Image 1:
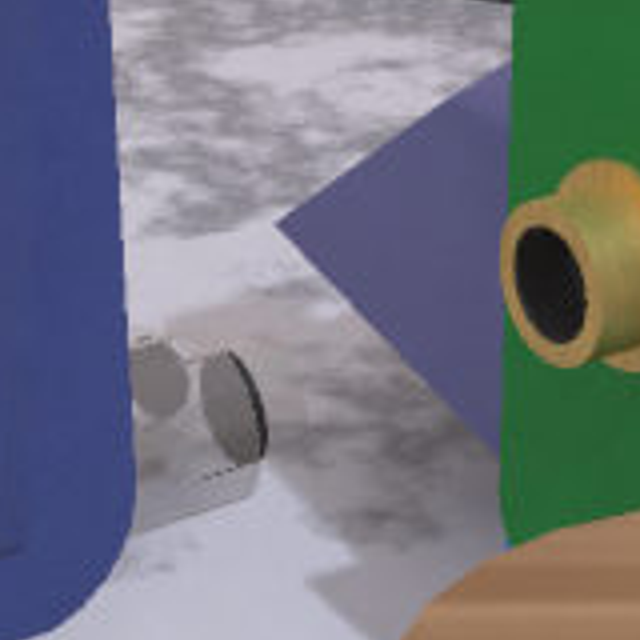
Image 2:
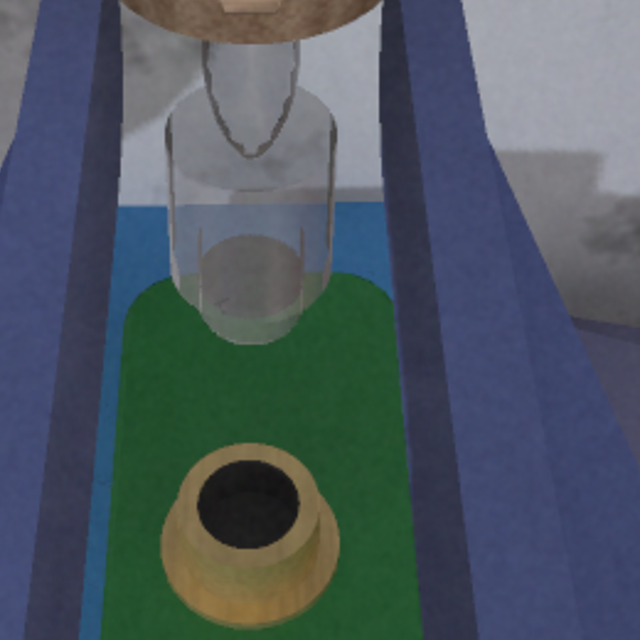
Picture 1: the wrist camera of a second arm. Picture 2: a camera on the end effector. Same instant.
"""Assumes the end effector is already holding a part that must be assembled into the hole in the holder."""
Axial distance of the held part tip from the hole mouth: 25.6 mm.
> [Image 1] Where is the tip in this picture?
(278,393)
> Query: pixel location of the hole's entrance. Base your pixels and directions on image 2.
(248,503)
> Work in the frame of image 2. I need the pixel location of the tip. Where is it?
(251,307)
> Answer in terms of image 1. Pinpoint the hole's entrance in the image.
(549,284)
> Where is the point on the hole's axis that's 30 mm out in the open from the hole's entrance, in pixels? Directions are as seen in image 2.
(239,306)
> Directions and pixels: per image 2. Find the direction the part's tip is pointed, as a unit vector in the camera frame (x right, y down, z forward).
[0.00, 0.78, 0.62]
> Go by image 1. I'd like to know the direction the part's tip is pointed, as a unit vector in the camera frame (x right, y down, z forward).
[0.87, -0.24, 0.44]
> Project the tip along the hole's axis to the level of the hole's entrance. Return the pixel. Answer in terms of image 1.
(541,319)
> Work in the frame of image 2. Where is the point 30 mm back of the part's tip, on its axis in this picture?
(251,45)
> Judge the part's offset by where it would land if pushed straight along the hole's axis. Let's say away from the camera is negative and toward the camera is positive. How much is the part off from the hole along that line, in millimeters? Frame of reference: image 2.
-3.5 mm
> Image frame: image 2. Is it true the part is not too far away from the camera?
No
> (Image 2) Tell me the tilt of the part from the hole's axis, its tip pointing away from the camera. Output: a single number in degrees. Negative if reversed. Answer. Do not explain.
-3
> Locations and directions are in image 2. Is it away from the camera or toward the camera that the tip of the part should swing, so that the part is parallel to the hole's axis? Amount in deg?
Away, 3 deg
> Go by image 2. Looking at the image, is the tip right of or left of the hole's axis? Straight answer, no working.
Right
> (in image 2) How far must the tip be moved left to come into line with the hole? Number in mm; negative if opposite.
1.0
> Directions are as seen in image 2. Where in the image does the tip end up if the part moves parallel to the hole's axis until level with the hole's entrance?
(257,472)
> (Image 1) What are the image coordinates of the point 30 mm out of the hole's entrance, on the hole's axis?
(236,371)
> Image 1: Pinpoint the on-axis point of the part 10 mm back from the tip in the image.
(166,429)
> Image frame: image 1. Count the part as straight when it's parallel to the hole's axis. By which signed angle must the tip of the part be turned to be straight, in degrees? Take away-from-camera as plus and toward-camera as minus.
+2°
